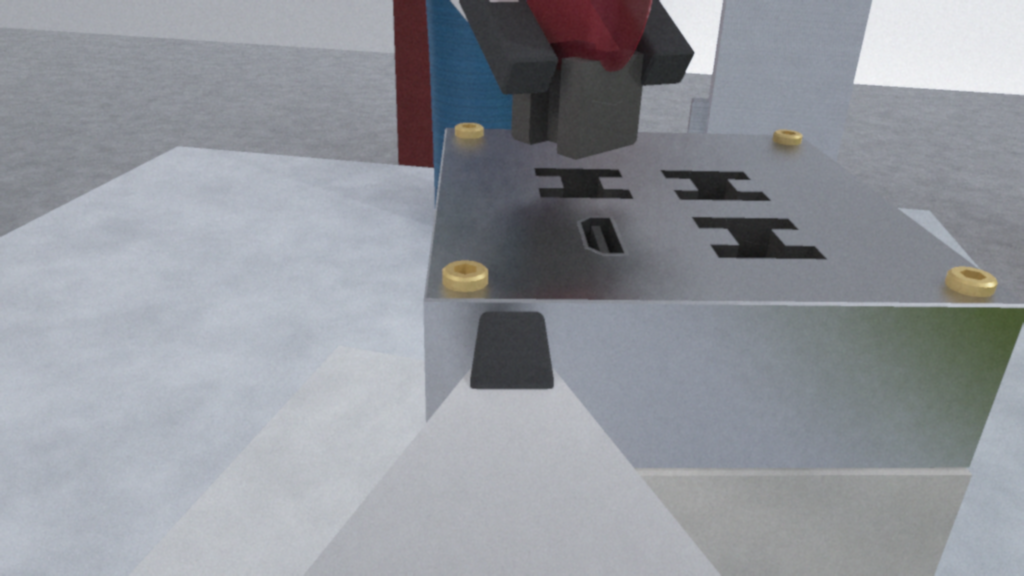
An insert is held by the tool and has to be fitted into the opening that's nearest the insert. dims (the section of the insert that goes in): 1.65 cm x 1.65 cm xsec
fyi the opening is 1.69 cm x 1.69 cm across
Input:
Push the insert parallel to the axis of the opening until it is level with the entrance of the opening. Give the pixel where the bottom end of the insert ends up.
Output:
[571, 181]
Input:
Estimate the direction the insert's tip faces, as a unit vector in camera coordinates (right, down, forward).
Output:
[-0.03, 0.89, 0.45]
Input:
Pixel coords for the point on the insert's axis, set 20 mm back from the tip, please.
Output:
[581, 29]
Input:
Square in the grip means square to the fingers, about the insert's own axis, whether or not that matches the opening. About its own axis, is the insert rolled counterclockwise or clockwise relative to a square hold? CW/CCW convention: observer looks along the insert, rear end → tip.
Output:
counterclockwise
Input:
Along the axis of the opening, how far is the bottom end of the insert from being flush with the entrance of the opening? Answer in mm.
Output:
7.6 mm
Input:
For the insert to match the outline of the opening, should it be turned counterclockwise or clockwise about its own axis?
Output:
clockwise
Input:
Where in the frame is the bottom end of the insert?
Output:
[573, 142]
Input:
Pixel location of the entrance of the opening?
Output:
[581, 182]
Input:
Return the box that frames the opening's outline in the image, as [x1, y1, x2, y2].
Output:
[535, 167, 631, 198]
